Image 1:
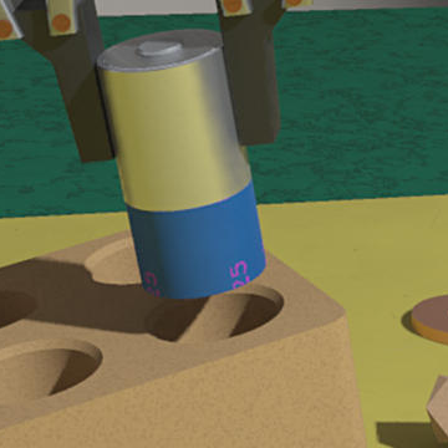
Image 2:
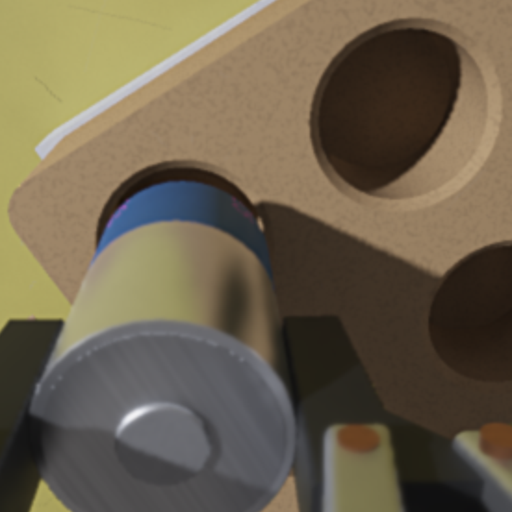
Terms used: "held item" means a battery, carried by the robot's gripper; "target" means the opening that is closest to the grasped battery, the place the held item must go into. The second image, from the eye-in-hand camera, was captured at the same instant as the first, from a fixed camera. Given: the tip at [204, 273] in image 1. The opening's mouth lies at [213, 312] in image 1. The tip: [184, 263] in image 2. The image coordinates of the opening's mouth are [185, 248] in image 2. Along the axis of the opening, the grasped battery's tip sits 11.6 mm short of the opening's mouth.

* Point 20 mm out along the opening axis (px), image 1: [200, 242]
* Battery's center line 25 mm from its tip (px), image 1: [187, 184]
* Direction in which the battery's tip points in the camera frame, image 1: [0.14, 0.89, 0.43]
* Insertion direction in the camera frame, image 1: [0.14, 0.89, 0.43]
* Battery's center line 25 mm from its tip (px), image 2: [177, 317]
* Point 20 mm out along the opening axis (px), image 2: [180, 284]
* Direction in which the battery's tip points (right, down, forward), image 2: [-0.01, -0.41, 0.91]
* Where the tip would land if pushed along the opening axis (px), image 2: [186, 243]
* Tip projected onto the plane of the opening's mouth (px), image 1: [211, 314]
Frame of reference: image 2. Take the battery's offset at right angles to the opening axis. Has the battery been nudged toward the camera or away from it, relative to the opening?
Toward it
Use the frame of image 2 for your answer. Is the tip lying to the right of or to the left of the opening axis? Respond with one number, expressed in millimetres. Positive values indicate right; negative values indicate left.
0.2
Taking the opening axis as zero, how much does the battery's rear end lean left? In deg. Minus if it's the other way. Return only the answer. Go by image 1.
0
